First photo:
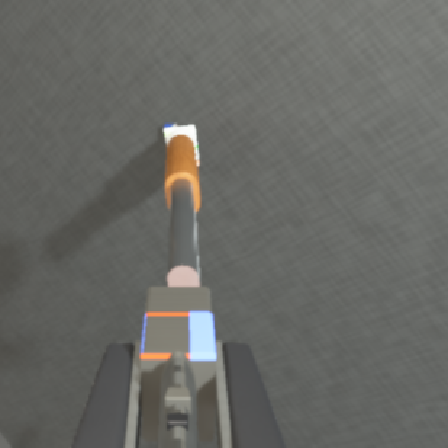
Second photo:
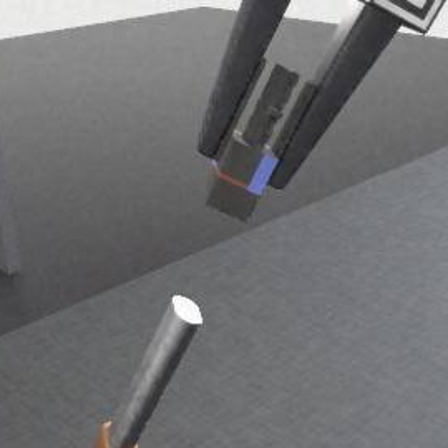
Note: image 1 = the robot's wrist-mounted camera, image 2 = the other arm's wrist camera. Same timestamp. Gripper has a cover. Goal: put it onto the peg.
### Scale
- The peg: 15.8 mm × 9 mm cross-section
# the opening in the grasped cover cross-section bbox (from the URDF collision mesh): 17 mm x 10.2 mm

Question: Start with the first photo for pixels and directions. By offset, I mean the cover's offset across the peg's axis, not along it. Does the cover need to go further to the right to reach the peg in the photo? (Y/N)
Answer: Y

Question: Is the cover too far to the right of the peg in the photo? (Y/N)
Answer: N

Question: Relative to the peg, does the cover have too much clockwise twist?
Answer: Yes.

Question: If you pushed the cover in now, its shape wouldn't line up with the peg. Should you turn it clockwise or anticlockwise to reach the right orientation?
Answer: Turn it anticlockwise.

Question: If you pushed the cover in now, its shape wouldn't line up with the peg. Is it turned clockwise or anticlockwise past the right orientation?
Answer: It's turned clockwise past it.

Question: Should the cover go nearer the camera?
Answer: No

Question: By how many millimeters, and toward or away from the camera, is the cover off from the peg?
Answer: 14 mm toward the camera.

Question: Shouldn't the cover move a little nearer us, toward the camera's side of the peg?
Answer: No

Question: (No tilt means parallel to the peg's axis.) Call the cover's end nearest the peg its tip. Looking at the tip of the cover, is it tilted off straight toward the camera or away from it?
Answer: Away
